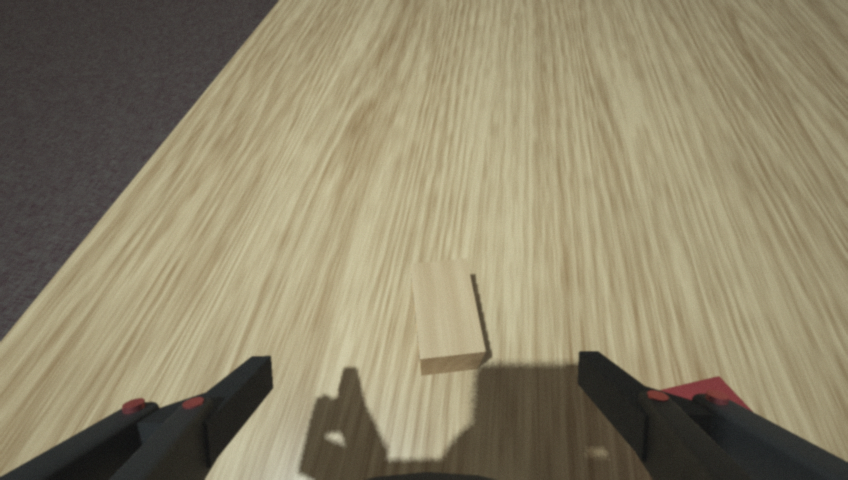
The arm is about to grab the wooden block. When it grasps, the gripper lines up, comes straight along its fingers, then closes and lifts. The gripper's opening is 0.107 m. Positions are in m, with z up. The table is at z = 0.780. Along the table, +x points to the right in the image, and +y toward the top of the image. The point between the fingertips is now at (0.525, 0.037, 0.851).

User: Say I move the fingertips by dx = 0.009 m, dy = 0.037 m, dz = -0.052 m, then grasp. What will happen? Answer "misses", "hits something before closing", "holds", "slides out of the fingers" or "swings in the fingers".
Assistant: holds
